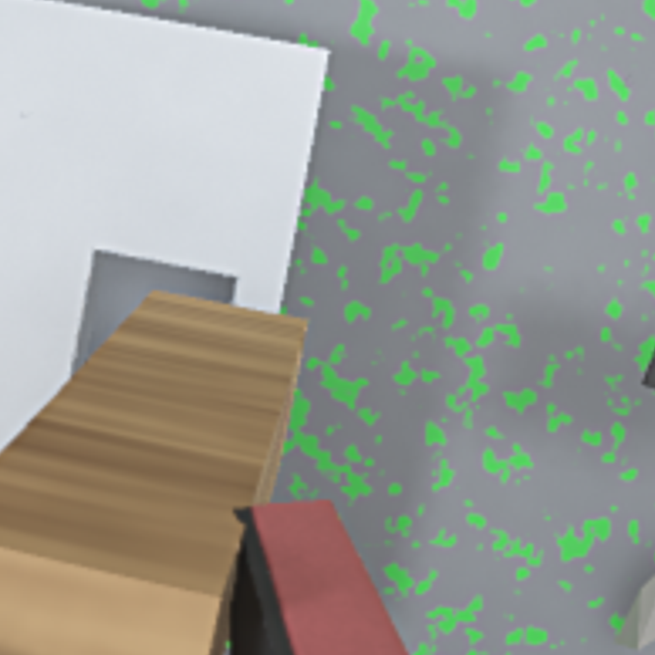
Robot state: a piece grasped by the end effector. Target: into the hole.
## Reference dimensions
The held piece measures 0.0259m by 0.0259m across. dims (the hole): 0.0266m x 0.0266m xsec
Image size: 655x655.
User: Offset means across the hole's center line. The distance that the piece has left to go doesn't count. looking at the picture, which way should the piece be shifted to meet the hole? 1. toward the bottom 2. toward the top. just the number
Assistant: 2

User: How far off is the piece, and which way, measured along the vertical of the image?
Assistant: 2.8 mm toward the bottom

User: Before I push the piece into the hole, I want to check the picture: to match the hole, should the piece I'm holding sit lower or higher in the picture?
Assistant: higher

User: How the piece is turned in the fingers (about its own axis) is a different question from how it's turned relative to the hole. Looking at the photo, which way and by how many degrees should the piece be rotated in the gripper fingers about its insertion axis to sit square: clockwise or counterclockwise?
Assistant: counterclockwise, 11°

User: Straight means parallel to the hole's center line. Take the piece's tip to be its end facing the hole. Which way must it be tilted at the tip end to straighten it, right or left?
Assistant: left

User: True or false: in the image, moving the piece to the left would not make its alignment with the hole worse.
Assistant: True

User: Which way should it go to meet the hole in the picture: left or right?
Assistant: Left
